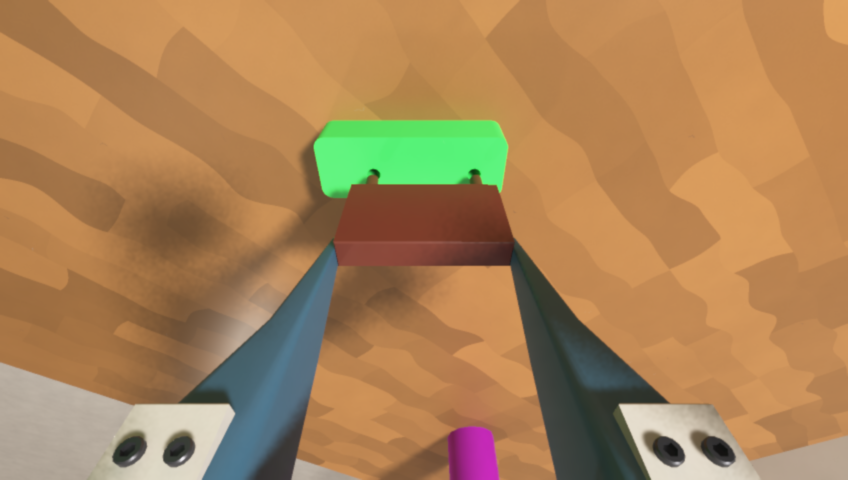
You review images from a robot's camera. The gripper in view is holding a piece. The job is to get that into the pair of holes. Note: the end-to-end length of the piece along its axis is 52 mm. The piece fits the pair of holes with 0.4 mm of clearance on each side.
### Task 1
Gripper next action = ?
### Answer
It's lined up and straight, so guide it straight in.
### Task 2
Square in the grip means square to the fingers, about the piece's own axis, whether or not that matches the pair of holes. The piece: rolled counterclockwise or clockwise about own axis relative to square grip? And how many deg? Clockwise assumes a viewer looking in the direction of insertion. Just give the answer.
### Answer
0 deg
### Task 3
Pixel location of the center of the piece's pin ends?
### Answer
[424, 179]
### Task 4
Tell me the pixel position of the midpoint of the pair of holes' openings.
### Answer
[424, 174]
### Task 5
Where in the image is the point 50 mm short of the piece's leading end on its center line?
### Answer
[423, 250]
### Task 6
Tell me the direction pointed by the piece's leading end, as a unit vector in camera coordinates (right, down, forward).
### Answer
[0.00, -0.63, 0.78]
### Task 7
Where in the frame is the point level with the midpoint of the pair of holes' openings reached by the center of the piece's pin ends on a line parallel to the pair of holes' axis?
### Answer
[424, 174]
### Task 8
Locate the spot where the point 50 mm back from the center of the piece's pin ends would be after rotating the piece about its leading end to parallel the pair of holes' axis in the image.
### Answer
[424, 249]
